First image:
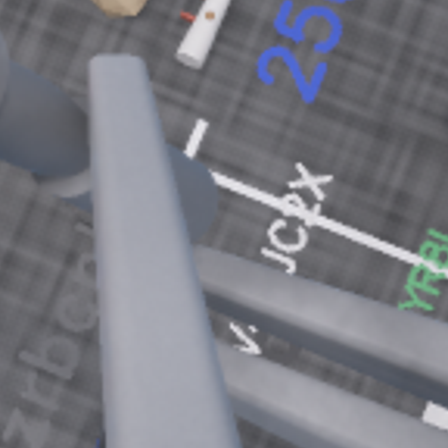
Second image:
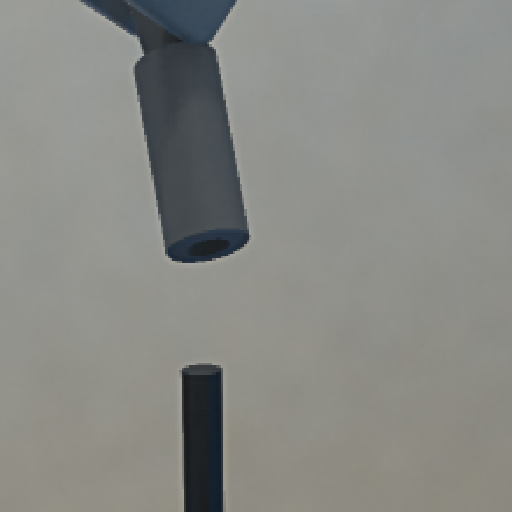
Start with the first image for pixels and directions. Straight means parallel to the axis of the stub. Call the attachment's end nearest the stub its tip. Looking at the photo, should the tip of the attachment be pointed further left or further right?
It should be pointed further left.
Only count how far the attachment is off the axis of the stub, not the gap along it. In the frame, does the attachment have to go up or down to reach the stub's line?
It has to go down in the frame.
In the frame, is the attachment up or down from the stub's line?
It's up from the line in the frame.
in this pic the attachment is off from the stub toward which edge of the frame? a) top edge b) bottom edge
a
